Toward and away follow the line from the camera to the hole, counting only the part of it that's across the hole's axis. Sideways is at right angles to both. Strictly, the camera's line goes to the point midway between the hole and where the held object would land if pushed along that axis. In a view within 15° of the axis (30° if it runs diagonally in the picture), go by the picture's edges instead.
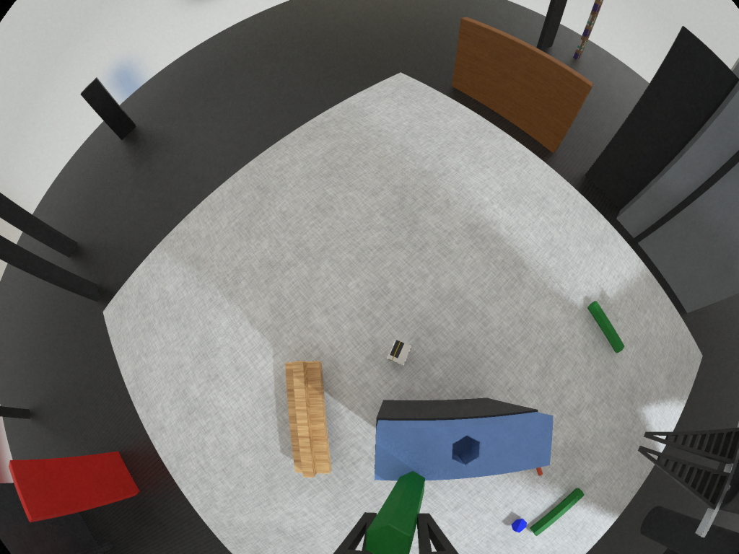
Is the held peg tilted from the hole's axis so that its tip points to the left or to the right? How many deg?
Right, 6.0°
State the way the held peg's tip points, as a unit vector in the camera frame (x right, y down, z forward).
[0.23, 0.40, 0.89]
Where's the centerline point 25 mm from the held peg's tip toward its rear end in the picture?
[406, 497]
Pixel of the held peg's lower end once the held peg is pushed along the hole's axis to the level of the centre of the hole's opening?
[411, 482]
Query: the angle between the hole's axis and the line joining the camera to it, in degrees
21.7°
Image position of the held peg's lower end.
[412, 483]
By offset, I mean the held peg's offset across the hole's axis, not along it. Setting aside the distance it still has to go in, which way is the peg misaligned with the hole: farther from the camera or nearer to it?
Farther
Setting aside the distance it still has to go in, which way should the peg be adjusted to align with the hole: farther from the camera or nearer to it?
Nearer
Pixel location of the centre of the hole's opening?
[466, 450]
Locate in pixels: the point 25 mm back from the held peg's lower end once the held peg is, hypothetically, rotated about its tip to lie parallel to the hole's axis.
[414, 502]
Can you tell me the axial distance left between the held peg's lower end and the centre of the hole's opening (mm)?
1.6 mm
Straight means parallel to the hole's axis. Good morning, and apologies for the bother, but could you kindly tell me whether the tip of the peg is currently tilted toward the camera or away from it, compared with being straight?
Away
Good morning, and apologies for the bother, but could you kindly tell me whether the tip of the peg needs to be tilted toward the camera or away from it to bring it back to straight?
Toward
